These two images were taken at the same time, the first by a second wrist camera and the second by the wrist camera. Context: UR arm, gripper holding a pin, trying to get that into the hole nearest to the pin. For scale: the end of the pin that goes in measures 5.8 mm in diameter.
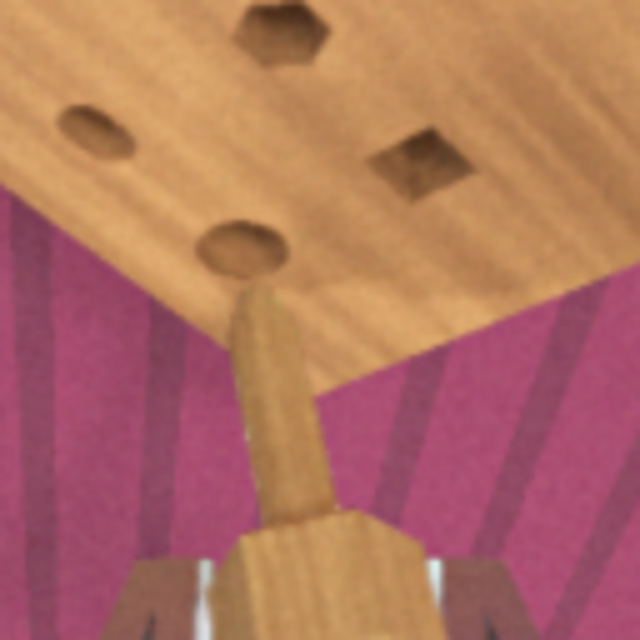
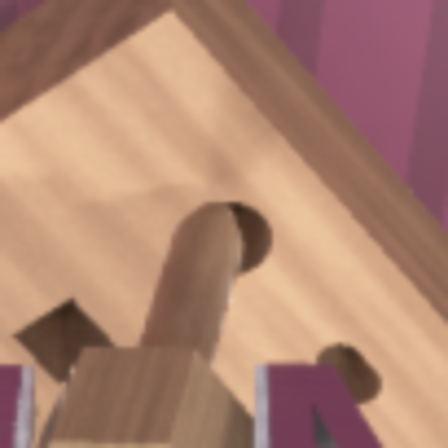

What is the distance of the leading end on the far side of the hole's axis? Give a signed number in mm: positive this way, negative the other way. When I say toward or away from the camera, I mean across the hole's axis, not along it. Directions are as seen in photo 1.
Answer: 3.6
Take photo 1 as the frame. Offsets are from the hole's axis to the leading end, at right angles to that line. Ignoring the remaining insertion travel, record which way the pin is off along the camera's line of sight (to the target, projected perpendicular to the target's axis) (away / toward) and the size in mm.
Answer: Away, 3.6 mm
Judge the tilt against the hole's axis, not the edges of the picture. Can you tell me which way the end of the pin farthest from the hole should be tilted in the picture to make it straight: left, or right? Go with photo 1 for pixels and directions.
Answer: Left
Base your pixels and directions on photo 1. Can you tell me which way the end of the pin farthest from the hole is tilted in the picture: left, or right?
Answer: Right
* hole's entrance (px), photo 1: [242, 250]
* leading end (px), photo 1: [255, 296]
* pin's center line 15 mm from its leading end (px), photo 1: [287, 450]
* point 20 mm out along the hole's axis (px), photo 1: [235, 462]
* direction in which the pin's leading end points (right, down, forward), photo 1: [-0.19, -0.79, 0.59]
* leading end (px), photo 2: [215, 217]
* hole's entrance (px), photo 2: [227, 239]
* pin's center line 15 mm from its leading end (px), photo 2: [180, 336]
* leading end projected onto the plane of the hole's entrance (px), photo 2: [215, 203]
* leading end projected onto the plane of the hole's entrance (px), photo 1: [255, 278]
